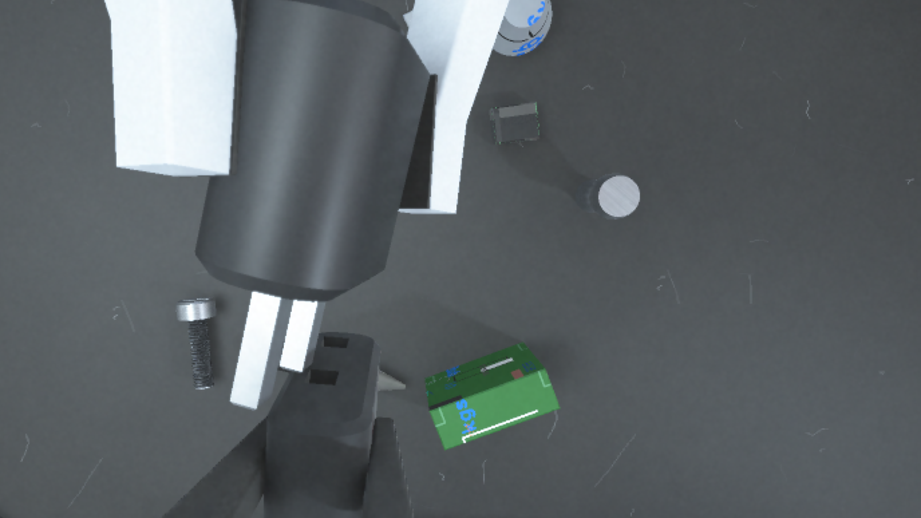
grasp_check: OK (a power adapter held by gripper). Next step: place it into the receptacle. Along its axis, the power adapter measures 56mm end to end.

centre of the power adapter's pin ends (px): x=275, y=383
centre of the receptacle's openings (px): x=329, y=358
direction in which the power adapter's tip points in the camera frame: [-0.22, 0.97, 0.12]
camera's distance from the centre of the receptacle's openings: 13.4 cm
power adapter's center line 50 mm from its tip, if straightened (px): x=289, y=57
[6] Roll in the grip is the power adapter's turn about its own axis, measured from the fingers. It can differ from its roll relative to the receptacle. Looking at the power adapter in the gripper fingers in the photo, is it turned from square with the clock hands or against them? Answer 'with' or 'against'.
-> against
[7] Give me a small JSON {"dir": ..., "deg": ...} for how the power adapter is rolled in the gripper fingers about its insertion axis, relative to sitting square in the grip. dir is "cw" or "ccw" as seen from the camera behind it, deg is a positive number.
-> {"dir": "ccw", "deg": 27}
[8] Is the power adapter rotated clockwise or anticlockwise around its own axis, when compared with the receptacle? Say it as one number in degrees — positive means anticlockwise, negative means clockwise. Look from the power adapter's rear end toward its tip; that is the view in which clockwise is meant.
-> -9
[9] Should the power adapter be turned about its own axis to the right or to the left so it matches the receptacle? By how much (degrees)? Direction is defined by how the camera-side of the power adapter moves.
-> right, 9 degrees
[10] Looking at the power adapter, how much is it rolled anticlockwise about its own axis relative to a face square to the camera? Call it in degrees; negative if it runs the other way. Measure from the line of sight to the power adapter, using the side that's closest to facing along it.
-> -15
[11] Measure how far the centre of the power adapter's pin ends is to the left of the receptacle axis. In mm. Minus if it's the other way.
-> 9
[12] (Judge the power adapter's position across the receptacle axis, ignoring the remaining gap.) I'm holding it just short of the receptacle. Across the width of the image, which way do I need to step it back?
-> To the right.
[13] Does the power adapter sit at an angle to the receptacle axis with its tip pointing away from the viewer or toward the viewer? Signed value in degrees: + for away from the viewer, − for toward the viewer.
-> -1
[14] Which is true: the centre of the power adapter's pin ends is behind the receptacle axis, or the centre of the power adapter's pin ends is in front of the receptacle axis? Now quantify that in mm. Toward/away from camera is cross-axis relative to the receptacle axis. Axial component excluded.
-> in front, 18 mm
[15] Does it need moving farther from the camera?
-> Yes.
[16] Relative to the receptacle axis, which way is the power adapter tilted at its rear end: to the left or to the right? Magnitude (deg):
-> right, 9 degrees
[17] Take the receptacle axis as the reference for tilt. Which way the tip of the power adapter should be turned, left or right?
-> It should be turned to the right.
